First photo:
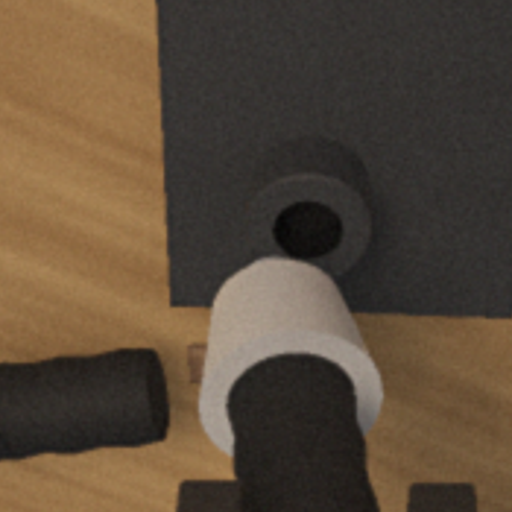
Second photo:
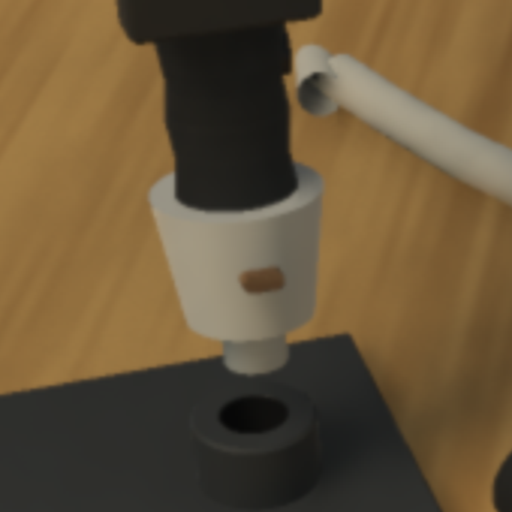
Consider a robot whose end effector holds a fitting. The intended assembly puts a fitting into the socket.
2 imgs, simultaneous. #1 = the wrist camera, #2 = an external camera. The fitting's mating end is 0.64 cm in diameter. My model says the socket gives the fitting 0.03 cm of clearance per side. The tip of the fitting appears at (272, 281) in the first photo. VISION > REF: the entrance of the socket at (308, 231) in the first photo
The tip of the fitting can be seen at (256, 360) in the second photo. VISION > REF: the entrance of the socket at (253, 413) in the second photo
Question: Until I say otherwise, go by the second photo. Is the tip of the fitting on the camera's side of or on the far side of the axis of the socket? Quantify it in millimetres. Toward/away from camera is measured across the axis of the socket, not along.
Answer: Camera's side, 3 mm
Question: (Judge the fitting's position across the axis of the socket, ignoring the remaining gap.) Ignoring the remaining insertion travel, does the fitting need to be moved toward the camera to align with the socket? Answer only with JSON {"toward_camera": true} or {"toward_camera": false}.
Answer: {"toward_camera": false}
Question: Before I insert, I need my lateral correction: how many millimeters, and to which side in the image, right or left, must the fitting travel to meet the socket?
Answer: 1 mm, left
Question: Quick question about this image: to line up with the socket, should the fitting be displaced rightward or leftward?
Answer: It should be displaced leftward.
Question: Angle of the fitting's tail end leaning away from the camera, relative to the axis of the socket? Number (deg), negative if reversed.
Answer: 7.3
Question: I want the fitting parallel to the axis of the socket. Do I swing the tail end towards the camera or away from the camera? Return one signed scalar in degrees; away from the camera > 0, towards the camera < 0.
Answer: -7.3
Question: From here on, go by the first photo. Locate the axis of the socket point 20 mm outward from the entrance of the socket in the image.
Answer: (304, 354)
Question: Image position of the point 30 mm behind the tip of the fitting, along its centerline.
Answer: (305, 494)
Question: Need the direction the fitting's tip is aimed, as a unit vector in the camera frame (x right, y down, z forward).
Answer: [-0.10, -0.73, 0.67]
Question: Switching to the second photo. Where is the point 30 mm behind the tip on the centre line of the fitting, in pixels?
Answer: (222, 69)
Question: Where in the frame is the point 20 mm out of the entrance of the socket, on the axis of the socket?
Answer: (237, 245)
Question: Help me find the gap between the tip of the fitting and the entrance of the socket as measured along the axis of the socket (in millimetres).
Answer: 9 mm
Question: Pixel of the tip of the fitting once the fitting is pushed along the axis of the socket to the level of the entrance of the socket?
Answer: (263, 431)
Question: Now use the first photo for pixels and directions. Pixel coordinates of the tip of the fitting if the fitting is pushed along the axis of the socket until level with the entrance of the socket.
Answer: (275, 231)
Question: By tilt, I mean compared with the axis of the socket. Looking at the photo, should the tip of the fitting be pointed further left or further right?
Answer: It should be pointed further right.
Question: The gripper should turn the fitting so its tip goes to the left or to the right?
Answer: So the tip goes to the right.
